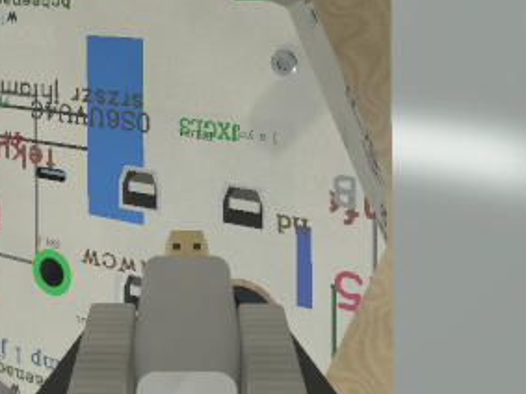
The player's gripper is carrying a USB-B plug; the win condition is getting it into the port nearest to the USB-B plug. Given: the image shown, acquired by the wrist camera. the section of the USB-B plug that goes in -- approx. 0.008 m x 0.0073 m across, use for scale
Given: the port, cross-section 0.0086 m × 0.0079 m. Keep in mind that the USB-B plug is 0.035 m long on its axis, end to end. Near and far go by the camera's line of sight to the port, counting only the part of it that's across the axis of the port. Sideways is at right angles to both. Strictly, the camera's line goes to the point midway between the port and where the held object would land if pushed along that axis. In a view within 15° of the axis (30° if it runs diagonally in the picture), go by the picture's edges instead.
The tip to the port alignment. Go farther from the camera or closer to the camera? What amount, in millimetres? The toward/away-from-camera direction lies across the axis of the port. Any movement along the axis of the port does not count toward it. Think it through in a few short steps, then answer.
Tip at (186, 248), port at (242, 207)
Gap along the axis ≈ 16.1 mm
Pushed straight in, it lands at (212, 209)
Its miss has a component of 20.0 px farther from the camera
Scale that way ≈ 4.32 px/mm
Offset = 20.0 / 4.32 = 4.6 mm
So: 4.6 mm closer

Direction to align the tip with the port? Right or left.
right

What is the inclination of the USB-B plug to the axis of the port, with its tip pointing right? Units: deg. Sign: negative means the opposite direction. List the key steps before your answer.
Tip at (186, 248)
30 mm back along its center line: (186, 381)
If it were straight, that would be at (107, 368)
The difference has a component of 75.8 px right
At about 8.3 px/mm, that's 75.8 / 8.3 = 9.1 mm
Its rear end leans asin(9.1 / 30) = 18° that way, so its tip points left
So: -18

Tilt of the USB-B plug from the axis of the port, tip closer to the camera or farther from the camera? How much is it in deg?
10 deg farther

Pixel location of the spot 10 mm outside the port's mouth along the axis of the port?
(229, 230)

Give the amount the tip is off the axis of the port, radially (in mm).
6.8

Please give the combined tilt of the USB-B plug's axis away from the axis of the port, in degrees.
20
